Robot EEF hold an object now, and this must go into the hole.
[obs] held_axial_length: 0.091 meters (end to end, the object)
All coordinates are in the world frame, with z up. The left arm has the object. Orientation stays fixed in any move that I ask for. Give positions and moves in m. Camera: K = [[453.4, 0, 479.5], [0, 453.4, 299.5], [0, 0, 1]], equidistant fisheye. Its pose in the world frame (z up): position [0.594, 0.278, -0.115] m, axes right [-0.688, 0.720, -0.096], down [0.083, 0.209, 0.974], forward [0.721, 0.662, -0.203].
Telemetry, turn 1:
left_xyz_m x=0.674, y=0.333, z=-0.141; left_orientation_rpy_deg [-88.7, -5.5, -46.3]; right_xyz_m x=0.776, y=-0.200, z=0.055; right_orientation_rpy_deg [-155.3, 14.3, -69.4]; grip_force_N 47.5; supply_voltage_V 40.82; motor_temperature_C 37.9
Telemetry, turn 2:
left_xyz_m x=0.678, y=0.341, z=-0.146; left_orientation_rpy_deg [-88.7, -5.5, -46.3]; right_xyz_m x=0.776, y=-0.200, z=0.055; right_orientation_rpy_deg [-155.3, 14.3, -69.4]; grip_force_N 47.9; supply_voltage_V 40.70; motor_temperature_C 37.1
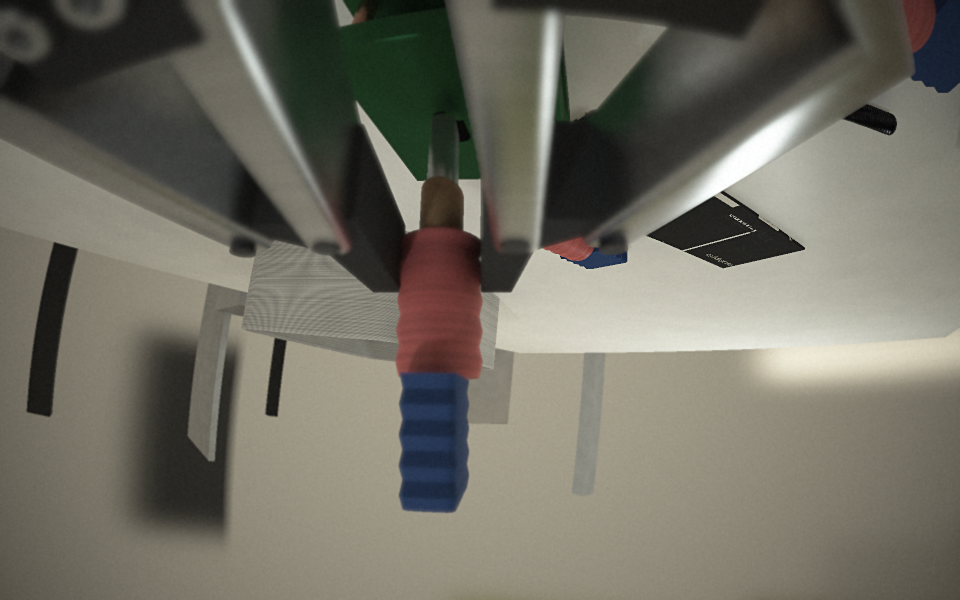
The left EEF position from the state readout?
x=0.678, y=0.341, z=-0.146
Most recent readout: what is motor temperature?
37.1 C
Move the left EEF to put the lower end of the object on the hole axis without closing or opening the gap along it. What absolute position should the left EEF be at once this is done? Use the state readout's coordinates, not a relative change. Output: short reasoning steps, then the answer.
Now at x=0.678, y=0.341, z=-0.146
Move by x=0.002, y=0.004, z=0.000
x: 0.678 + 0.002 = 0.680
y: 0.341 + 0.004 = 0.345
z: -0.146 + 0.000 = -0.146
Answer: x=0.680, y=0.345, z=-0.146
